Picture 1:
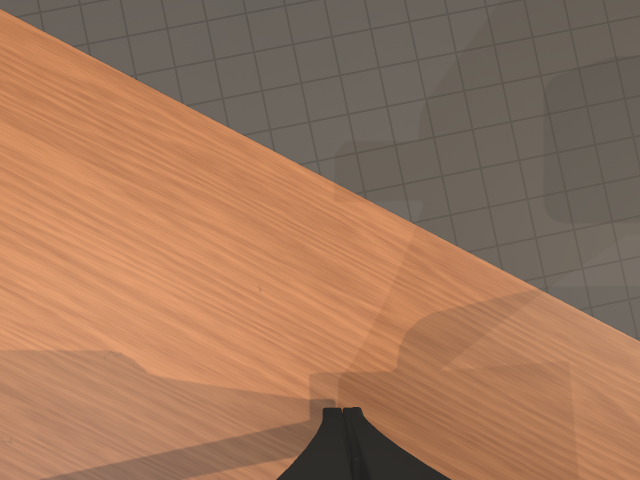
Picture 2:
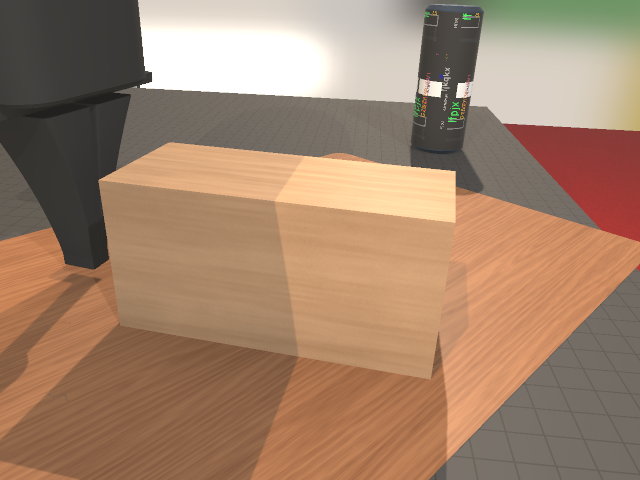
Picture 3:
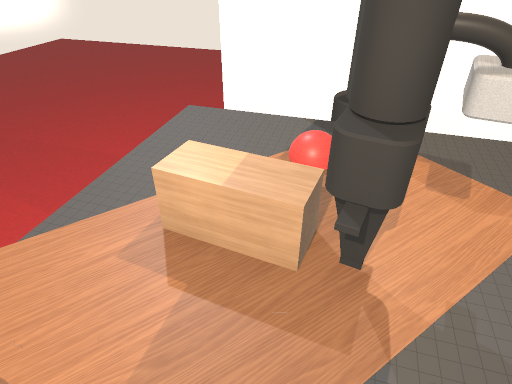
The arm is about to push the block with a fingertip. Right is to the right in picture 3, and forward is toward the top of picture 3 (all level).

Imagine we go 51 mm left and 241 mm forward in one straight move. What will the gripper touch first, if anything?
The block
